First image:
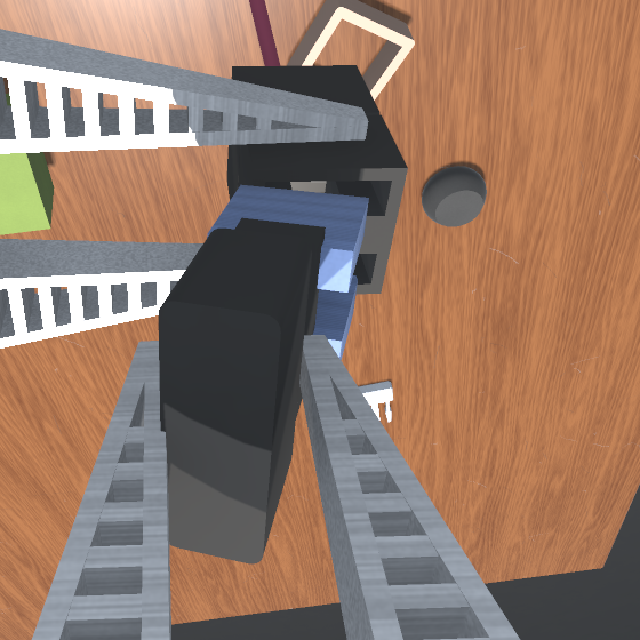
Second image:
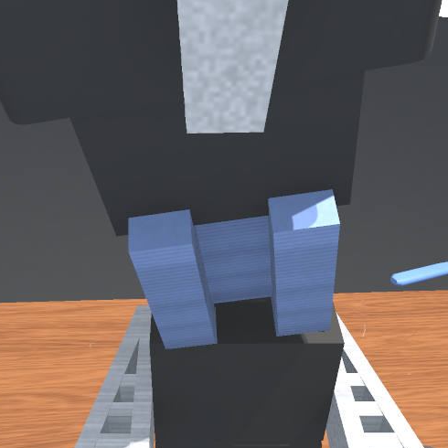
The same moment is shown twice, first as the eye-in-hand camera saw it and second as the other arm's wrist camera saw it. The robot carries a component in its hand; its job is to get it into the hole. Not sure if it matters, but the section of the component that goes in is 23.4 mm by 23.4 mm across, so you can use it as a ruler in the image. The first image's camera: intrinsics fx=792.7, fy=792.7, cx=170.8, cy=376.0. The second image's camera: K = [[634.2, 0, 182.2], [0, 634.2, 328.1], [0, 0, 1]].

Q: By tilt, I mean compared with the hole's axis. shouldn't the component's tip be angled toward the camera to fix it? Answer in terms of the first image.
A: yes

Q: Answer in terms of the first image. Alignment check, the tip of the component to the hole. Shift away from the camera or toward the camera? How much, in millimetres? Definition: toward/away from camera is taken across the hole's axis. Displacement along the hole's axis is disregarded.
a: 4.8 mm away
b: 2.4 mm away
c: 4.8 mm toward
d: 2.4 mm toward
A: b

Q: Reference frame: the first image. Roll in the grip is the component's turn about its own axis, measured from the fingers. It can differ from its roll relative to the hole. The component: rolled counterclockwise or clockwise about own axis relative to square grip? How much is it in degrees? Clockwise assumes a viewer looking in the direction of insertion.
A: Clockwise, 1.5 degrees

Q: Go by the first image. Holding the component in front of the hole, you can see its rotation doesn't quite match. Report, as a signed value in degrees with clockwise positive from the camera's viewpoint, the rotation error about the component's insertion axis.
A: -1.5 degrees

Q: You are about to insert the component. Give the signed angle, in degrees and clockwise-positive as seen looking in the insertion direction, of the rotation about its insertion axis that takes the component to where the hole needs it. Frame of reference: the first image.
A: +1.5°

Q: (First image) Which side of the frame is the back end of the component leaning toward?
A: Left

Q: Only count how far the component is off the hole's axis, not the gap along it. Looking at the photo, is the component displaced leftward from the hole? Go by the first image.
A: Yes

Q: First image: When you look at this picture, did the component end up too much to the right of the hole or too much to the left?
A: left
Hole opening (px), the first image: (320, 235)
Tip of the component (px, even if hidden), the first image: (299, 247)
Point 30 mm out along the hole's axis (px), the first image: (349, 332)
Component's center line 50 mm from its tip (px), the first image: (238, 389)
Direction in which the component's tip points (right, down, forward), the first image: [0.30, -0.53, 0.79]
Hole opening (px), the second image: (240, 284)
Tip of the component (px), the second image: (239, 276)
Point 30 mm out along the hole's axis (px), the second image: (252, 105)
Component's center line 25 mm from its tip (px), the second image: (223, 159)
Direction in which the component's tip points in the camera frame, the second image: [0.15, 0.49, 0.86]
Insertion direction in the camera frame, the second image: [0.01, 0.75, 0.66]
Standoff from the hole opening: 5.4 mm
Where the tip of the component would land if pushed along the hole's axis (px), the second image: (237, 303)
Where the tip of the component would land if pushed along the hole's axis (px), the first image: (295, 232)
